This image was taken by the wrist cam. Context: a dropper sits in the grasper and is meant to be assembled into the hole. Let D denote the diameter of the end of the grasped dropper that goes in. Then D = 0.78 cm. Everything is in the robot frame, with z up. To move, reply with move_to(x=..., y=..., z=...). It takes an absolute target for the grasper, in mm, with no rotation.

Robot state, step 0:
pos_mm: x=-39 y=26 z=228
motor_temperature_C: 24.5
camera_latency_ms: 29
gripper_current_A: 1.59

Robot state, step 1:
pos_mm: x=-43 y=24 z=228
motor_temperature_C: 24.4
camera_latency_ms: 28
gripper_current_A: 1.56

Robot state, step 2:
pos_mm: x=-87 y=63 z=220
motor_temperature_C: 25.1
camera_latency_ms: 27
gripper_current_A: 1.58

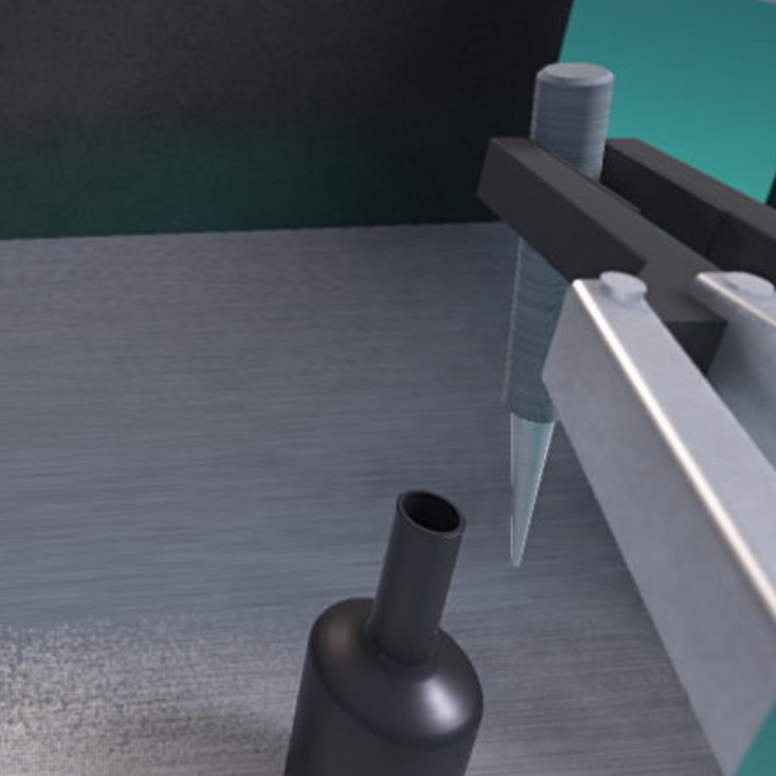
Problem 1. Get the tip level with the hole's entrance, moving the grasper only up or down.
move_to(x=-87, y=63, z=219)
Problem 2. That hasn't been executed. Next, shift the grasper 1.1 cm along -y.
move_to(x=-87, y=52, z=220)
